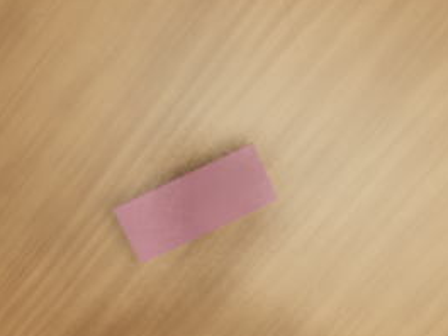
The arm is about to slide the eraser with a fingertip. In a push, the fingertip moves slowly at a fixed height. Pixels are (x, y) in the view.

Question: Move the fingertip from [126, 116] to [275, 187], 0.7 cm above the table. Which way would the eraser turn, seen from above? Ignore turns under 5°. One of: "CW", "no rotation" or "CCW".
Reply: CW
